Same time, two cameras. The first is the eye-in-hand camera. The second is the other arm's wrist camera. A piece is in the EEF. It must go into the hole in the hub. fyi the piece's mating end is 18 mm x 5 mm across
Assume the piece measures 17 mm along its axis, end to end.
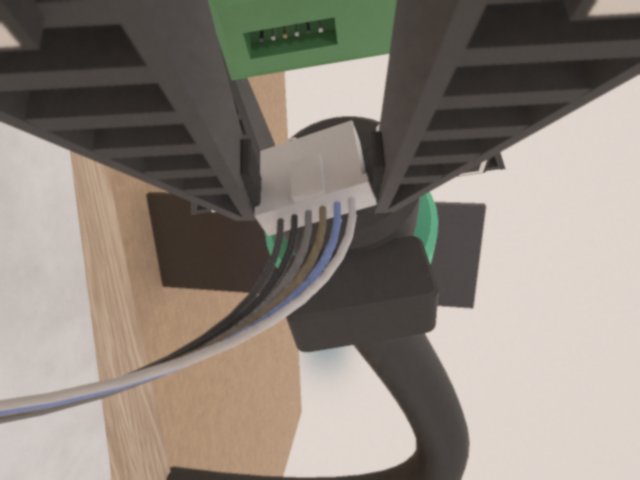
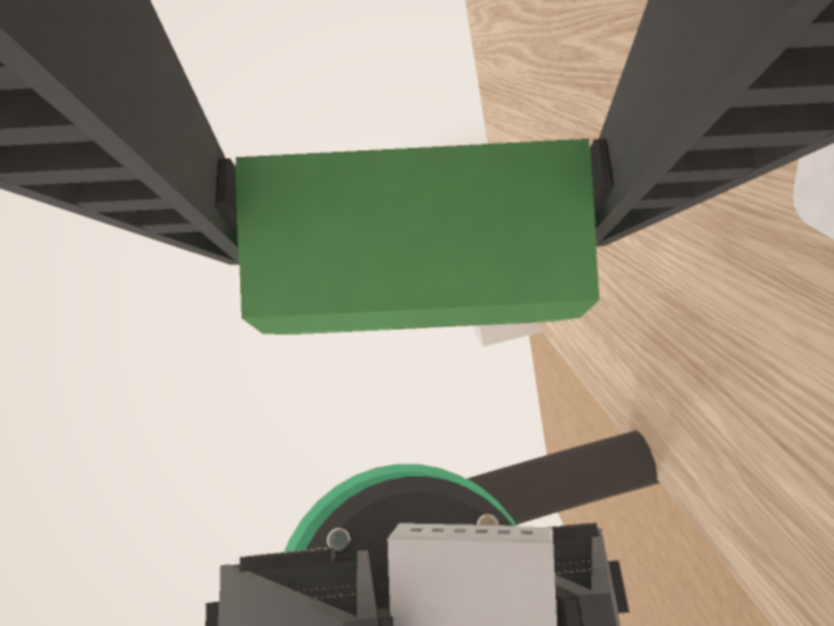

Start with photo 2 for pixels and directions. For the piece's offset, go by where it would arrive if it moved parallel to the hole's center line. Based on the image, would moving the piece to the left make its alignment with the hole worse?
Yes
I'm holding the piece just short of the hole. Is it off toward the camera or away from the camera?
It's off toward the camera.
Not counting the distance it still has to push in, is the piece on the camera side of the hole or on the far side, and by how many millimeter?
On the camera side, 9 mm.
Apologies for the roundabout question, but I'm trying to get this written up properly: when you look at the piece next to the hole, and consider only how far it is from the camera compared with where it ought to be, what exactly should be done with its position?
Move it farther from the camera
